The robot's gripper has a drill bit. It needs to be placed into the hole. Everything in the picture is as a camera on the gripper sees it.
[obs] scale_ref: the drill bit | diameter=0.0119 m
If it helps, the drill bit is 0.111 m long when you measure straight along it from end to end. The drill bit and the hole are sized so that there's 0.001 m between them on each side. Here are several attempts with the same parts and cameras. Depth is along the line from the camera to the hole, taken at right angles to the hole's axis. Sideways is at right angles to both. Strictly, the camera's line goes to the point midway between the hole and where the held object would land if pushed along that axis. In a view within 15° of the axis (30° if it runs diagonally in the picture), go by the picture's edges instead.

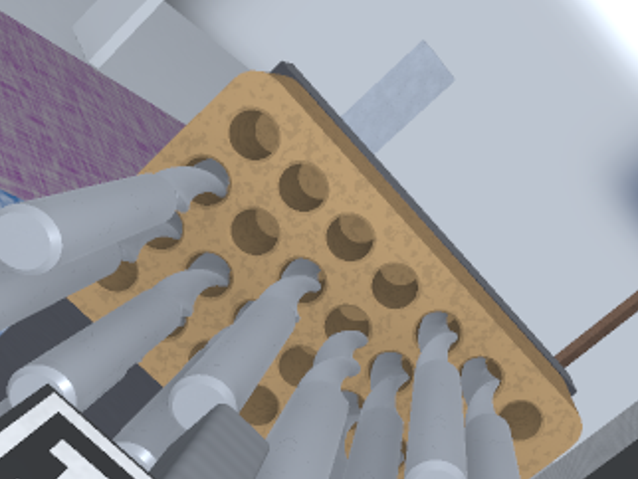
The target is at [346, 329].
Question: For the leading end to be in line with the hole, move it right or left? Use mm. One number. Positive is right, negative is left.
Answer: -1.7
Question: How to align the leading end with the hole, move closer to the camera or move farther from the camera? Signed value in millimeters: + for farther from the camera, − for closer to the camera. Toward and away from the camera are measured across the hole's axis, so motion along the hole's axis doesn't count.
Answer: -1.0
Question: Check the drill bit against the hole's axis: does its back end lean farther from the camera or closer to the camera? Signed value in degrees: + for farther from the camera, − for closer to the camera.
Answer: -8

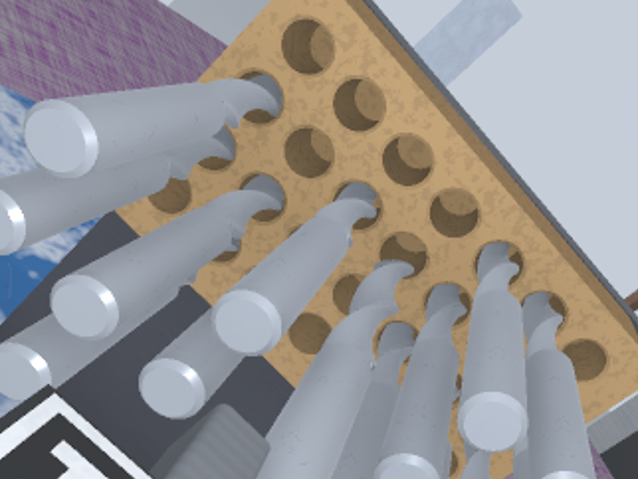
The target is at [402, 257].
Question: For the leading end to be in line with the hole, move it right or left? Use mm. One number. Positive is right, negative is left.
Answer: 0.8
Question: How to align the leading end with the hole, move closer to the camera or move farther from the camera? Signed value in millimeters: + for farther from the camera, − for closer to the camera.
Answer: -3.1
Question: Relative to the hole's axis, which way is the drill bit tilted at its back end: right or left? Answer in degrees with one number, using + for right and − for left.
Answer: 0
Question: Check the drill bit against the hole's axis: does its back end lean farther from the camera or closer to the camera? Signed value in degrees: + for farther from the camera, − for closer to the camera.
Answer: 0

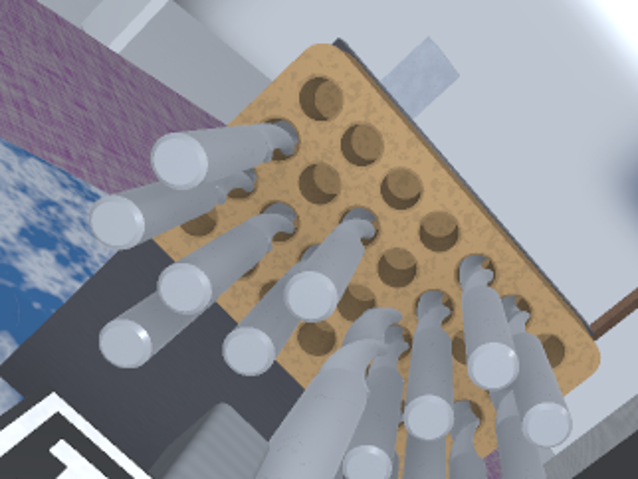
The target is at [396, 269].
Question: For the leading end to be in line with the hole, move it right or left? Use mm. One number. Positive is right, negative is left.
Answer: 0.3
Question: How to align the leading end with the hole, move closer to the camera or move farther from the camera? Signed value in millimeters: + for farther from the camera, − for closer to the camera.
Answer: -4.4
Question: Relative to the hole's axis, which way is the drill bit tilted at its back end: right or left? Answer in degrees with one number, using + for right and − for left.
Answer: -4
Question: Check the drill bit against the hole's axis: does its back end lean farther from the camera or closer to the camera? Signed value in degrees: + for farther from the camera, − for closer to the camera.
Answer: -3

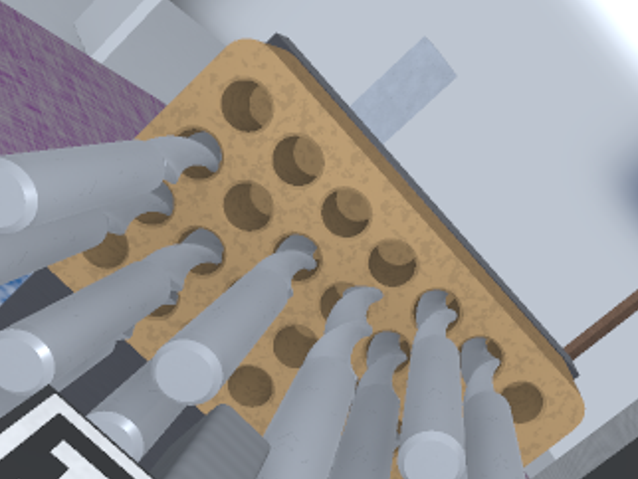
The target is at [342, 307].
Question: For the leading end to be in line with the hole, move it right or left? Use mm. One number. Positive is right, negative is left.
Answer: -3.9
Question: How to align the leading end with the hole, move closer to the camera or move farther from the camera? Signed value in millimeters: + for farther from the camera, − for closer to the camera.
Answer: 6.7
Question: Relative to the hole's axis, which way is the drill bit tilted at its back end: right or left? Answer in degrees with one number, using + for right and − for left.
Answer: 0
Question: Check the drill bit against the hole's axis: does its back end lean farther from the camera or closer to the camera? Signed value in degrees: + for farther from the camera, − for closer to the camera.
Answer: 0

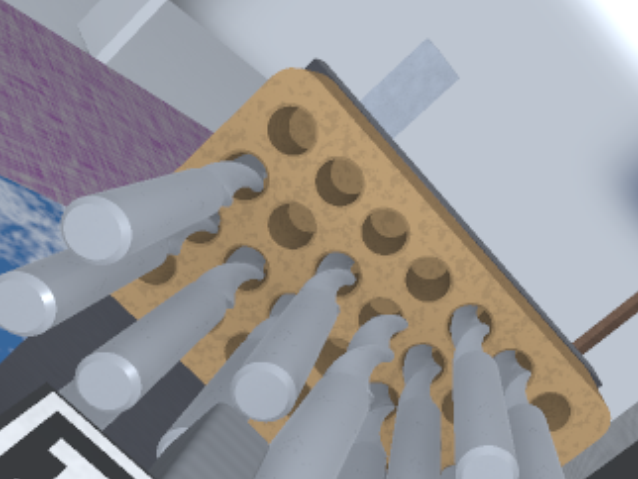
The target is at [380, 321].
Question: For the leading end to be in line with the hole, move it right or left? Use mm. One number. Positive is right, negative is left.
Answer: -2.5
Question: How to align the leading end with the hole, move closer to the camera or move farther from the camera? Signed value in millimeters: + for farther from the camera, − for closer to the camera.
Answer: 3.4
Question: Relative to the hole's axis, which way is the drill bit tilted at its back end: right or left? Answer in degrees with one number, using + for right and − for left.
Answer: -5
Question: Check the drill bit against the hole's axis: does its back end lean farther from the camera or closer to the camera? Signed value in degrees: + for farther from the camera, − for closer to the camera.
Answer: -4

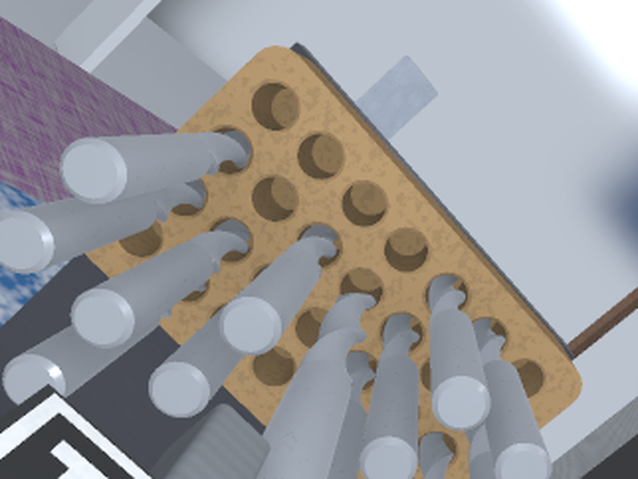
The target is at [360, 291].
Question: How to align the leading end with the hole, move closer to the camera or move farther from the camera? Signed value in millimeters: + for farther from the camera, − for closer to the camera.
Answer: 2.0
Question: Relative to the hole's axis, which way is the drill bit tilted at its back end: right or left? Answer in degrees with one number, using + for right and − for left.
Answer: 0
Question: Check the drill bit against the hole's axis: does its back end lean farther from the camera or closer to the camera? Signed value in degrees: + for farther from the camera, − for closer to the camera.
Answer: 0

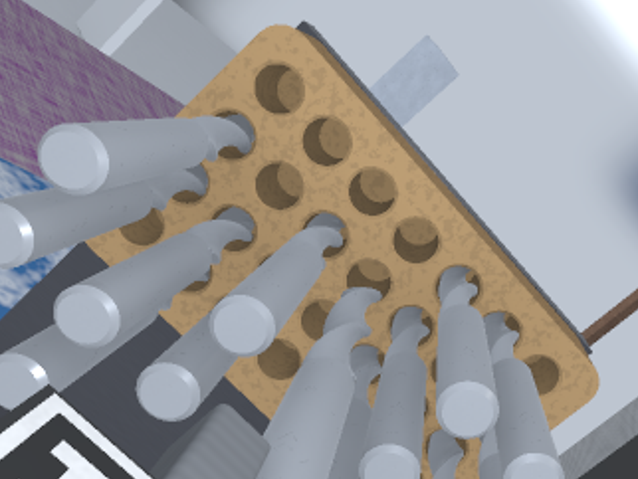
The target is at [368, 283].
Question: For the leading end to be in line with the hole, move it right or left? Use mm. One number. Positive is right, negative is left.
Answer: 0.4
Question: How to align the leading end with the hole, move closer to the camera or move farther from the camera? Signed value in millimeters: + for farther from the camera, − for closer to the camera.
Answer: -0.8
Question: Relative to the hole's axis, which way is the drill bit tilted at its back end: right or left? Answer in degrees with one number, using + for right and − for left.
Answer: 0
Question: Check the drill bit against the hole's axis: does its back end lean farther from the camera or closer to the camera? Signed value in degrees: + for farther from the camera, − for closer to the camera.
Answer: 0

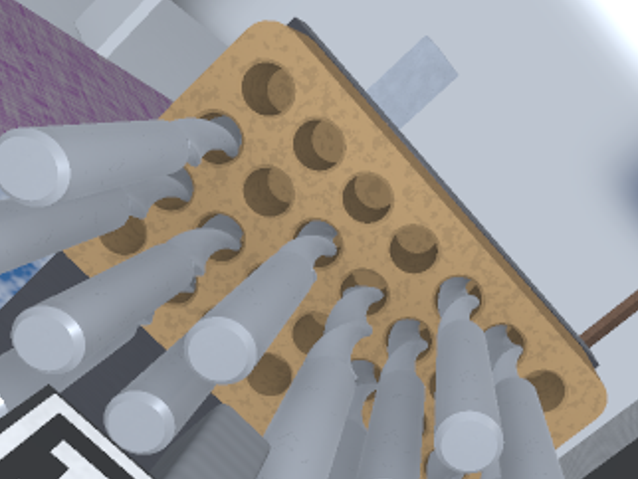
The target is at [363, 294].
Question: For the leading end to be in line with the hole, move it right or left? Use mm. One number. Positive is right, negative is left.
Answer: 0.0
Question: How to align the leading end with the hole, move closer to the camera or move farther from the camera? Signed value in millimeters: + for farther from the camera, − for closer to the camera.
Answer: 0.0
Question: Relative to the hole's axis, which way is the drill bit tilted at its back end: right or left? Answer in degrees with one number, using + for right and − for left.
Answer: 0
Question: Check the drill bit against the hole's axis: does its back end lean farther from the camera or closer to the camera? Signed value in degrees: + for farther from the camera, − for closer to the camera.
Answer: 0
